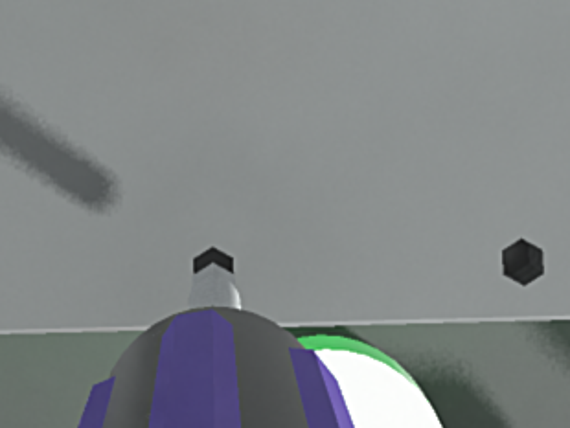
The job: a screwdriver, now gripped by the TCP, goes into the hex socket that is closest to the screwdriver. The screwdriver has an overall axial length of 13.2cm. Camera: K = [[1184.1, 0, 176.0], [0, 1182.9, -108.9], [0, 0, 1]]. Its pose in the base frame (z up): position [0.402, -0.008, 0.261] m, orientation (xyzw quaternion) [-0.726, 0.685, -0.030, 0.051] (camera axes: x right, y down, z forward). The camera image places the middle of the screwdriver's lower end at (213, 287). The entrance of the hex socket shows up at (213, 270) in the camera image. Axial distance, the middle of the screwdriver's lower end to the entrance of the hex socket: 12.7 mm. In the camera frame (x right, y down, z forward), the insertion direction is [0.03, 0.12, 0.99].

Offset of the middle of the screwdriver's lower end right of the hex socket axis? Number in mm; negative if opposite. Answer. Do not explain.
0.0

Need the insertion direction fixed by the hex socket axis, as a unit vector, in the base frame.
[0.00, 0.00, -1.00]

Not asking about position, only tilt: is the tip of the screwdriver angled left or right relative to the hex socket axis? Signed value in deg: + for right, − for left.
0

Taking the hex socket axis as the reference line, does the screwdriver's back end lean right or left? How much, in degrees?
0 deg

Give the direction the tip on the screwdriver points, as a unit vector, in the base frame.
[0.00, 0.00, -1.00]

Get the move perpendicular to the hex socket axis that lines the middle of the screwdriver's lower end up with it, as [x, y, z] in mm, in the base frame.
[0.0, 0.0, 0.0]

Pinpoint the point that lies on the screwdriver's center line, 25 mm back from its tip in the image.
(214, 329)

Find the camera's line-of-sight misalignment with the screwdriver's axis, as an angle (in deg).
12

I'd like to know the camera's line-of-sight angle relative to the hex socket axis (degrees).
11

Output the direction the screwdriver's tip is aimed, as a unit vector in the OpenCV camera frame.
[0.03, 0.12, 0.99]

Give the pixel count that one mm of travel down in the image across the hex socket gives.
6.4

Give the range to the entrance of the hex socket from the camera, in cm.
19.9 cm

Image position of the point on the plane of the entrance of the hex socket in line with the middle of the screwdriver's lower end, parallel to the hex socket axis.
(213, 270)
